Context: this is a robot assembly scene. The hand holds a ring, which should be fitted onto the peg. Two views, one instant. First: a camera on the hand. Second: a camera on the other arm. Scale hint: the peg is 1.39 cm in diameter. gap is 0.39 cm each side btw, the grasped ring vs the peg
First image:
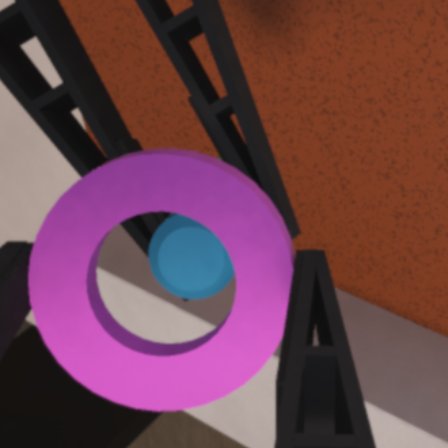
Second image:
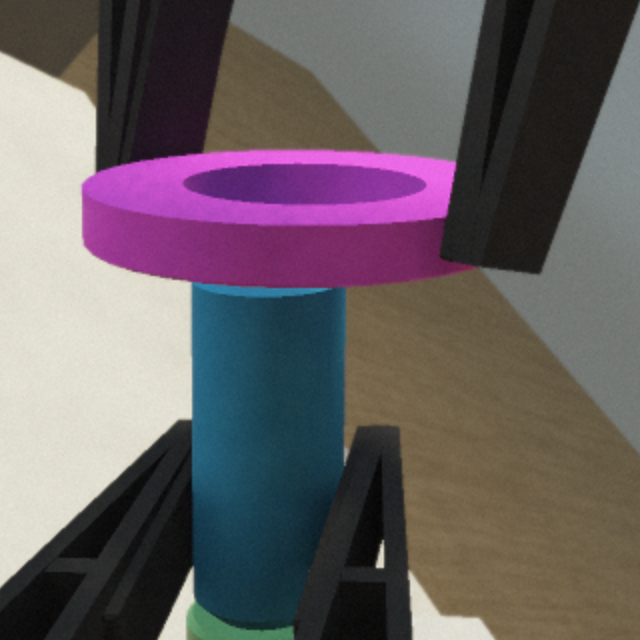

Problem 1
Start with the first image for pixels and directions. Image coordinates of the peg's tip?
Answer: (191, 259)
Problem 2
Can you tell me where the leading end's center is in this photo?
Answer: (168, 273)
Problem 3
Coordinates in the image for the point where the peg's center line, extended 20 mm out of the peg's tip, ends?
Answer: (161, 303)
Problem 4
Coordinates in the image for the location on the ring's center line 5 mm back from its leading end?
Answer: (161, 284)
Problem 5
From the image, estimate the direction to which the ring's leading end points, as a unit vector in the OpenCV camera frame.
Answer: [-0.01, -0.11, 0.99]
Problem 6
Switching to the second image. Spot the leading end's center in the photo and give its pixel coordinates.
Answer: (306, 236)
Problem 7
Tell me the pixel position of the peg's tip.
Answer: (269, 257)
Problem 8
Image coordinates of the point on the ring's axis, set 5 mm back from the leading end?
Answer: (306, 182)
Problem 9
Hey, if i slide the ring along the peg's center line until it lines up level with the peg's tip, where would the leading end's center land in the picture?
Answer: (306, 259)
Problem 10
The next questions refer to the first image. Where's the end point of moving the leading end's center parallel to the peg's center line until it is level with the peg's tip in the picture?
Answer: (172, 269)
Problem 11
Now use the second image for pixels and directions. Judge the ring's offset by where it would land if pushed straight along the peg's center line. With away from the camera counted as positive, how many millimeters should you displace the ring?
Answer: 0.8 mm
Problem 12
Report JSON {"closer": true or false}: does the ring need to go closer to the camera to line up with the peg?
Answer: {"closer": false}
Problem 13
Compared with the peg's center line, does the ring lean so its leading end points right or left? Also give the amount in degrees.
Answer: 0°
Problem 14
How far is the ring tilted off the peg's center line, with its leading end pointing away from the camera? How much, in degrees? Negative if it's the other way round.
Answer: 0
